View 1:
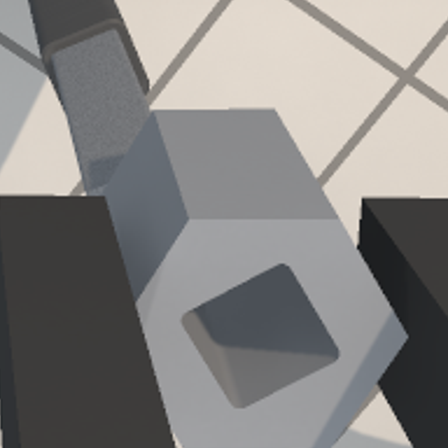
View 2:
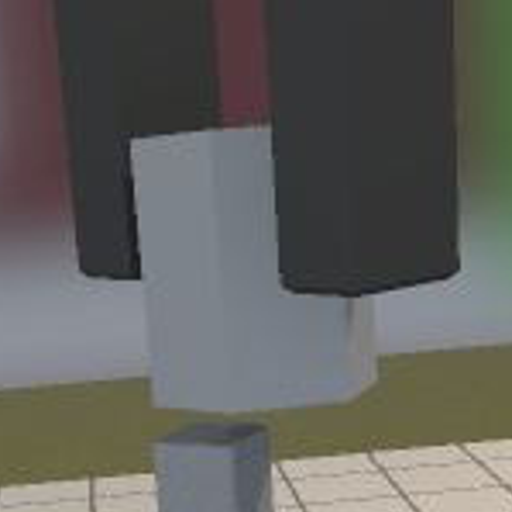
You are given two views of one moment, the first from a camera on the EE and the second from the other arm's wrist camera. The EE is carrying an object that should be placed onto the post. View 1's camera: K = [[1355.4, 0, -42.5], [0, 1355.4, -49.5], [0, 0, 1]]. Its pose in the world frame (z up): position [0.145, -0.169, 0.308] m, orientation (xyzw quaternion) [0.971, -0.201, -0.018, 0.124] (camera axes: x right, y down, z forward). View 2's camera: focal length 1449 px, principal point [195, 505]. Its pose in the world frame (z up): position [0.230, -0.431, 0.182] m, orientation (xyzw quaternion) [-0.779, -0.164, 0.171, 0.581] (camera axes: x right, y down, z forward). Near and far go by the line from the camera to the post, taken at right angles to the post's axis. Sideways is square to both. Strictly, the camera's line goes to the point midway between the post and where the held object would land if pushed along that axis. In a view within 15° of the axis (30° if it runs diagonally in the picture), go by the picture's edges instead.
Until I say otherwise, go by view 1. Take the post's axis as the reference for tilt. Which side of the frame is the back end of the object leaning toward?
Left
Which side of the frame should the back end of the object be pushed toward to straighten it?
Right
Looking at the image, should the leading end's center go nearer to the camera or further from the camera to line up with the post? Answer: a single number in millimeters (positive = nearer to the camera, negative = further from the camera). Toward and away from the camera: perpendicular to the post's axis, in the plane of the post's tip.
-0.7
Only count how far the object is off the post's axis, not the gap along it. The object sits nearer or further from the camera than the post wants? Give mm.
Nearer, 0.7 mm.
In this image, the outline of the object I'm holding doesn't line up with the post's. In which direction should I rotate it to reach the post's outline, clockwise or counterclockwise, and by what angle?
Clockwise, 8°.
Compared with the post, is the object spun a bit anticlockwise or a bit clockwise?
anticlockwise
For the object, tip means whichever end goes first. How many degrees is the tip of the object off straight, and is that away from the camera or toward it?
3°, away from the camera
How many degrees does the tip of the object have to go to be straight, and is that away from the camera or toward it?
3°, toward the camera
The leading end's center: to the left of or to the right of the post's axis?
Right
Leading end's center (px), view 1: [211, 206]
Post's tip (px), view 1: [144, 215]
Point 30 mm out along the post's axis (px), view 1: [182, 328]
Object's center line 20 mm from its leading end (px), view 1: [236, 274]
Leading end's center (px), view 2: [267, 395]
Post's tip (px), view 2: [211, 433]
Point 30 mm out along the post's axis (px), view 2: [194, 215]
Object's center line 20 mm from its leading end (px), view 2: [256, 246]
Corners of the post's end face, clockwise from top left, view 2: [149, 442], [191, 422], [270, 425], [232, 446]
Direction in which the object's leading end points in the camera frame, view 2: [0.08, 0.97, 0.22]
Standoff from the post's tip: 5.6 mm
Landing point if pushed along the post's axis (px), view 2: [269, 435]
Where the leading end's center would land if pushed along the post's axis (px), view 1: [203, 188]
